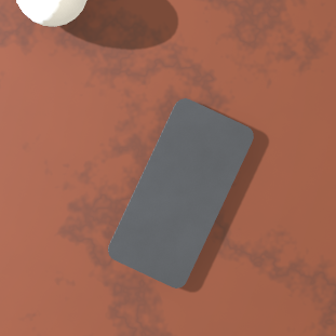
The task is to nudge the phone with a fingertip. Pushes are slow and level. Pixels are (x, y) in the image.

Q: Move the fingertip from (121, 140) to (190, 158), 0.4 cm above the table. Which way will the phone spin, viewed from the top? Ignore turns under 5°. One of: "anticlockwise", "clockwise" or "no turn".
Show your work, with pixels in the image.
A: In the image, it goes mostly right.
The center of mass is at (180, 193).
The push's line passes above the center of mass.
Pushing right, above the center of mass, turns it clockwise.
Answer: clockwise
